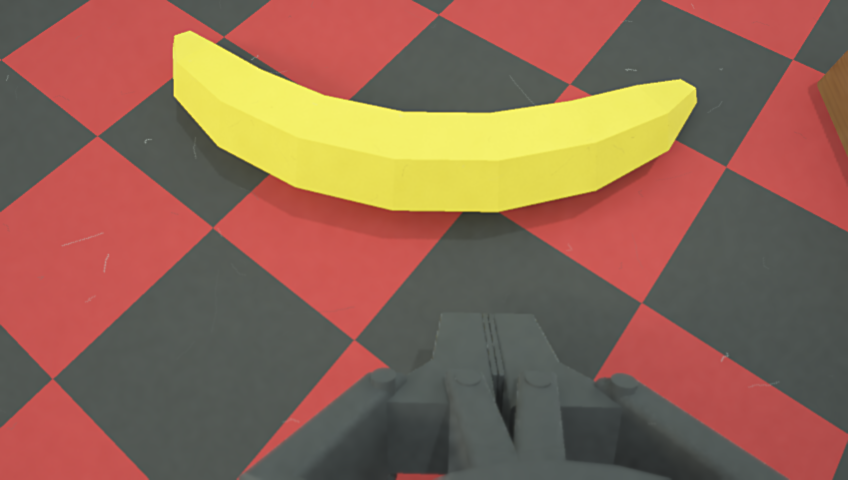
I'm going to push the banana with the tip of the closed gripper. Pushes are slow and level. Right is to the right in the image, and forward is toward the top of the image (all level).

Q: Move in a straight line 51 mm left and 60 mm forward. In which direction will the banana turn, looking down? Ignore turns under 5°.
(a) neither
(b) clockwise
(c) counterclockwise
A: b
